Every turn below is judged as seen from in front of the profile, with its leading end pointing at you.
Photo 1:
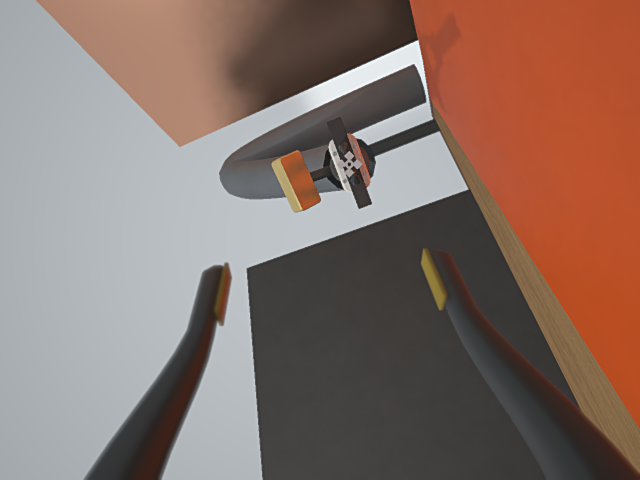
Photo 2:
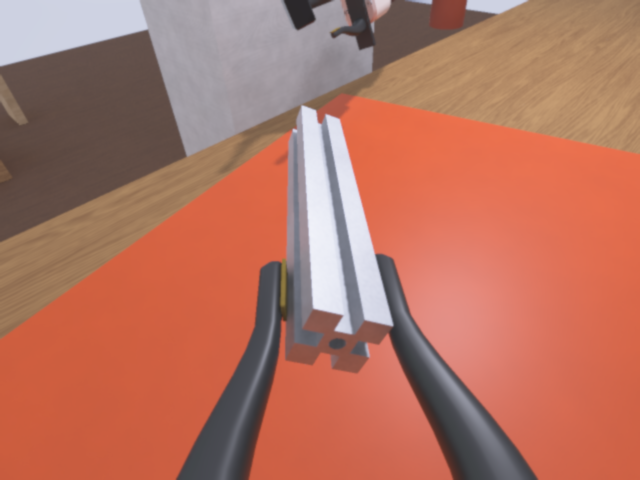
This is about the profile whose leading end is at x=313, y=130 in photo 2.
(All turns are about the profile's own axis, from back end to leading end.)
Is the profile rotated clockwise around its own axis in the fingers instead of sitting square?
No
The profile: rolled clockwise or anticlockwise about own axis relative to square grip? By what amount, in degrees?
24.0° anticlockwise
